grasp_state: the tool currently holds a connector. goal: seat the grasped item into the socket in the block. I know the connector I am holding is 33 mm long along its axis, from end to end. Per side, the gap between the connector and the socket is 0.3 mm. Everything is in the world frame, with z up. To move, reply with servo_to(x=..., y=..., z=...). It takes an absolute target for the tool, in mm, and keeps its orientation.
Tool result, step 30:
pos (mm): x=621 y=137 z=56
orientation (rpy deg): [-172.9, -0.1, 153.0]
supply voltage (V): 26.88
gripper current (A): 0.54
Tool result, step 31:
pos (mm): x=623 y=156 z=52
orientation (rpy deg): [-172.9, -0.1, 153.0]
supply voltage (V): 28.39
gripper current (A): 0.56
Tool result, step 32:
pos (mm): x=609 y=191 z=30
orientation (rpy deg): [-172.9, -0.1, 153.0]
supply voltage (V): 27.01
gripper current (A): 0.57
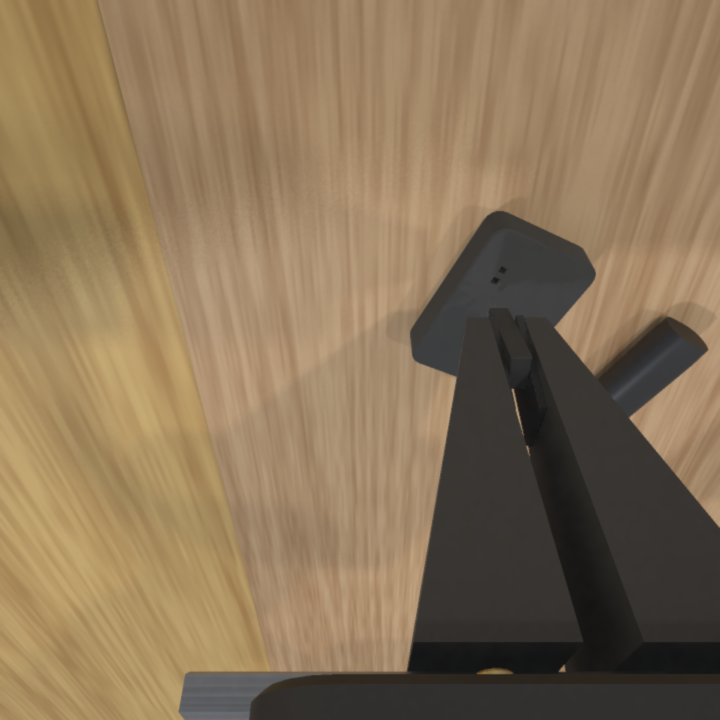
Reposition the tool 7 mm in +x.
servo_to(x=616, y=191, z=30)
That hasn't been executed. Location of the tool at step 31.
x=623 y=156 z=52
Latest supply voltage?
27.01 V
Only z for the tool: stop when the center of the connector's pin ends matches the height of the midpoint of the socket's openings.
servo_to(x=609, y=191, z=23)
